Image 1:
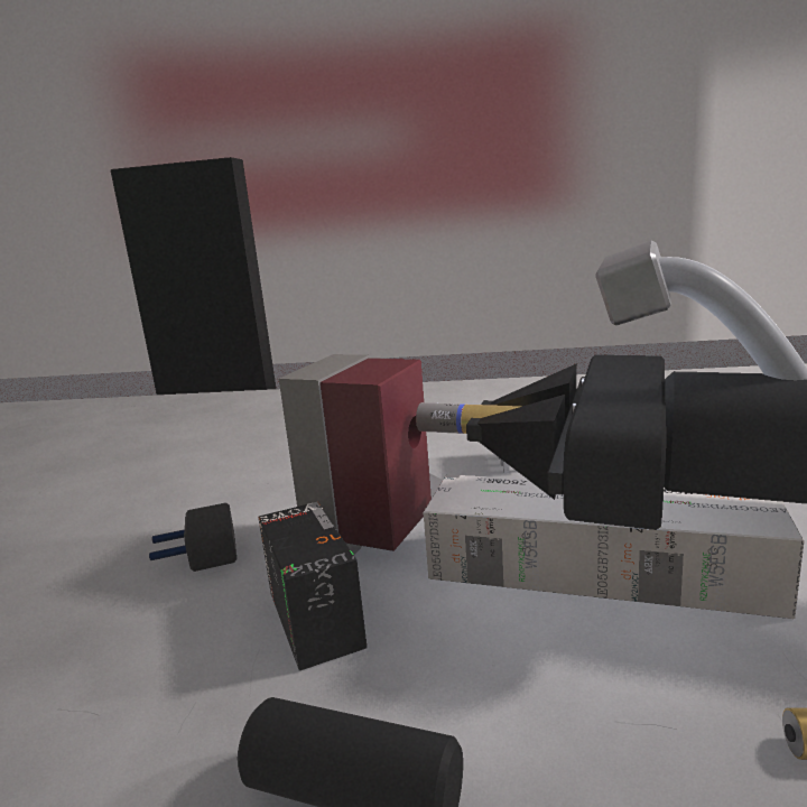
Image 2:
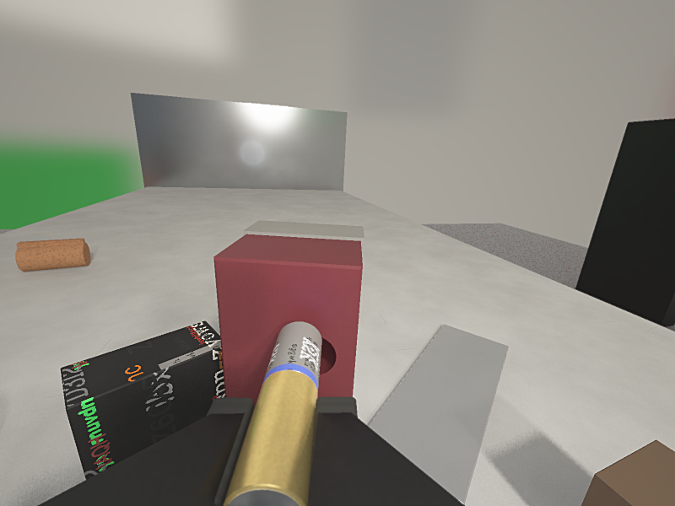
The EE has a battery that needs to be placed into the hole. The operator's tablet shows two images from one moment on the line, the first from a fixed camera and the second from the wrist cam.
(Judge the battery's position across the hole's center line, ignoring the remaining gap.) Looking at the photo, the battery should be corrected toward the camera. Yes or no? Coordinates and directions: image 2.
No
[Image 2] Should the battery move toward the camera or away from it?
away
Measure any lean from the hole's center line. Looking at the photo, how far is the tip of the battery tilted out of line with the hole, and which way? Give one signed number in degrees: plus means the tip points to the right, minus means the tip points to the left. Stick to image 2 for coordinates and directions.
-3°
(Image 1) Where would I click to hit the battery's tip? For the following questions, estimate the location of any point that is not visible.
(420, 416)
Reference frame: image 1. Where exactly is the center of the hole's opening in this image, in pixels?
(414, 432)
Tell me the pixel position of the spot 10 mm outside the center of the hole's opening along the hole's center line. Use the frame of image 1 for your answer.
(433, 433)
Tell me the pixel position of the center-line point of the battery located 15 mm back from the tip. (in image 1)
(449, 418)
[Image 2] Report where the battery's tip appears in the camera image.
(300, 340)
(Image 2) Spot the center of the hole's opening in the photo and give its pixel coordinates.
(312, 355)
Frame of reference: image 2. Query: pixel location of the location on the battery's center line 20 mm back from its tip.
(291, 385)
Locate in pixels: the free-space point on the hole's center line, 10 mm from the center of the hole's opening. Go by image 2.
(308, 375)
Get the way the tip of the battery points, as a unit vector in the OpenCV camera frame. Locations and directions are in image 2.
[0.00, -0.31, 0.95]
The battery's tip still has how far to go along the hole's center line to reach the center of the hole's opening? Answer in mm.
5 mm
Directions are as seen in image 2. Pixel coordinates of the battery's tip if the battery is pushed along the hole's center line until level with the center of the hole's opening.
(302, 331)
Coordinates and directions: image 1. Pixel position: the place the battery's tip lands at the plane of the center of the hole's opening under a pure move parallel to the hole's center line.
(410, 416)
